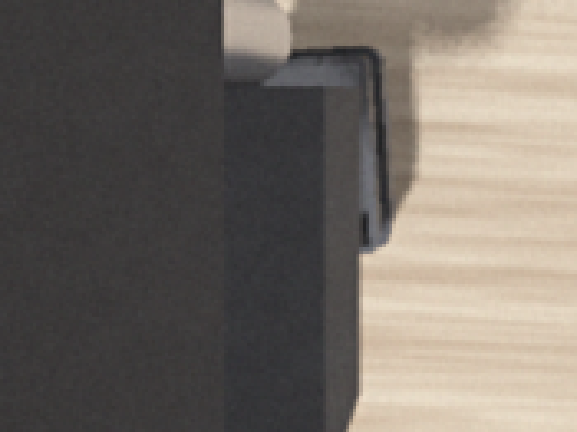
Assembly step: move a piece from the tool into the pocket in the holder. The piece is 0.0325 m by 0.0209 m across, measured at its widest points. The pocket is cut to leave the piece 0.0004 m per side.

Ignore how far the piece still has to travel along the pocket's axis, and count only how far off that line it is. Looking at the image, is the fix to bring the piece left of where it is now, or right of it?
The fix is to bring it left.

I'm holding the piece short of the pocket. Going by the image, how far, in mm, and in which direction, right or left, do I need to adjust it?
5 mm, left

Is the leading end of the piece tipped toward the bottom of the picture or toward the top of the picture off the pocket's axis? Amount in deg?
Down, 1 degree

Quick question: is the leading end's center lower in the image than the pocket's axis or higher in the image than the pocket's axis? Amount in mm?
Lower, 2 mm

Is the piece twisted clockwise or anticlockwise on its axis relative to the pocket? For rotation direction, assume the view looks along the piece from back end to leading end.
Clockwise

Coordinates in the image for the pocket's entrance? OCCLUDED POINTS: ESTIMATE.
(303, 158)

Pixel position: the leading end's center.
(263, 239)

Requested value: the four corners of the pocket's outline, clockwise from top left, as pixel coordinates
(236, 70), (358, 62), (370, 246), (249, 255)

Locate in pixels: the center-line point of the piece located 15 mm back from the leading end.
(236, 259)

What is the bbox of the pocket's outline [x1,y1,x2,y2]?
[236, 62, 370, 255]

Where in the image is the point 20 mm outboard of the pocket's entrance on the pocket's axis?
(290, 168)

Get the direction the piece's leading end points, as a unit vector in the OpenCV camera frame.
[-0.02, 0.00, 1.00]

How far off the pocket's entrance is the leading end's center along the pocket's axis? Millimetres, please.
Hard to tell when looking along the axis: probably 70 to 92 mm. A side view would settle it.

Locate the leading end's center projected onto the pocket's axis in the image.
(220, 223)

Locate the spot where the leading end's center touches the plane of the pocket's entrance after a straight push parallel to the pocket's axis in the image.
(329, 167)
